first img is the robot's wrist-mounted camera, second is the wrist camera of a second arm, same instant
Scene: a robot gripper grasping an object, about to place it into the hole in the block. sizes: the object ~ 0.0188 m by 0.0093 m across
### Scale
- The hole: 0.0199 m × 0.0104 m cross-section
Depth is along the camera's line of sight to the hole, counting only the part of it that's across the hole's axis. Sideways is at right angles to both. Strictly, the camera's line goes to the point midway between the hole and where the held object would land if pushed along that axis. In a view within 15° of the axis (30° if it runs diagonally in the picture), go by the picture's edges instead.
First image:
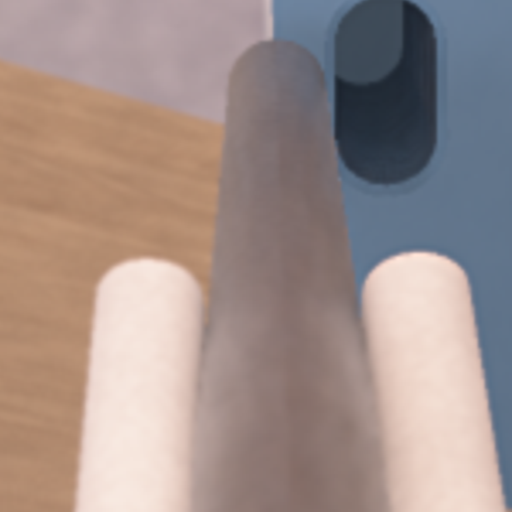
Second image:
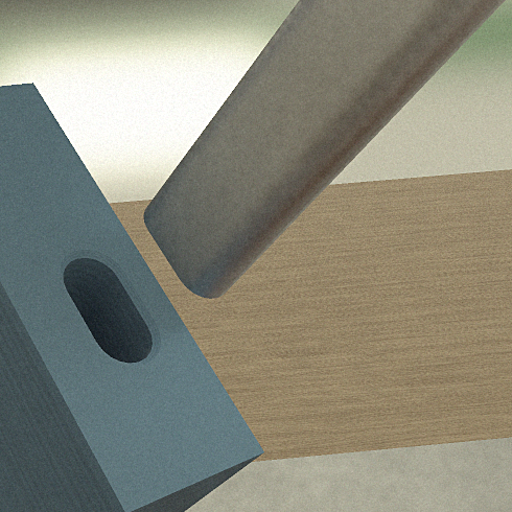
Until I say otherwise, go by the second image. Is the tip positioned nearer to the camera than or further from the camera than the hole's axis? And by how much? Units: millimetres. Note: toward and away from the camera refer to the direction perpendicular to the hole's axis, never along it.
further, 10.6 mm
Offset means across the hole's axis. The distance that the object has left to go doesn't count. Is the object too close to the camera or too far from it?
Too far
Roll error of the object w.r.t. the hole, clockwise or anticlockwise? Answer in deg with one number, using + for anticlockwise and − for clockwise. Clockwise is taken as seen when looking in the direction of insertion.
0
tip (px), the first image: (278, 135)
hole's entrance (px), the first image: (386, 93)
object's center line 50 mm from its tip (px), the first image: (283, 312)
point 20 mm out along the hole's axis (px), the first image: (401, 142)
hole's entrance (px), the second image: (110, 305)
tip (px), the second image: (185, 248)
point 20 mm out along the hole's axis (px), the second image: (170, 229)
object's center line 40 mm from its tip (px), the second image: (344, 59)
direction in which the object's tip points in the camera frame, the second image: [-0.35, 0.55, 0.76]
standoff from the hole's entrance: 9.7 mm
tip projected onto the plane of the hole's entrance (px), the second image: (157, 283)
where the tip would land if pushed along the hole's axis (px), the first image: (277, 111)
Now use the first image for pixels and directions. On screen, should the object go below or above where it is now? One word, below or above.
above
